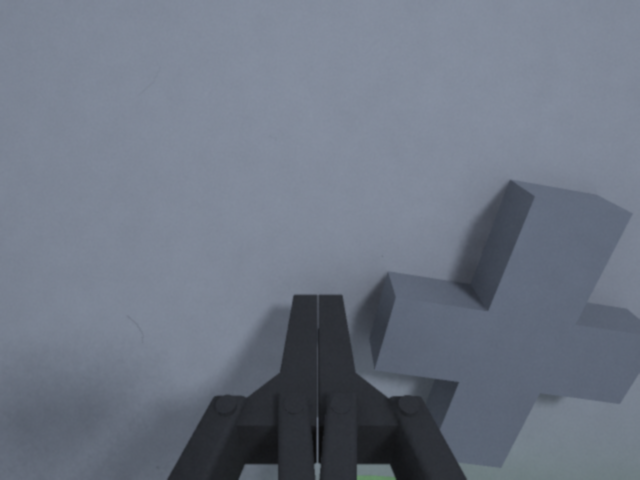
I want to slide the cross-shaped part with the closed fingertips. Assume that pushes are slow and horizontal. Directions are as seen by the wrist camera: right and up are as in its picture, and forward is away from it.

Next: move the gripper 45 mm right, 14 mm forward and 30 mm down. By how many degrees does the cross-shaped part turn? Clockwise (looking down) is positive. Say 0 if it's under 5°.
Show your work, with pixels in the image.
The push goes from (317, 314) to (447, 396).
In the image, it goes mostly right.
The center of mass is at (505, 338). Projected to the push's height, it's at (508, 343).
The push's line passes below the center of mass.
Pushing right, below the center of mass, turns it counterclockwise.
Answer: -33
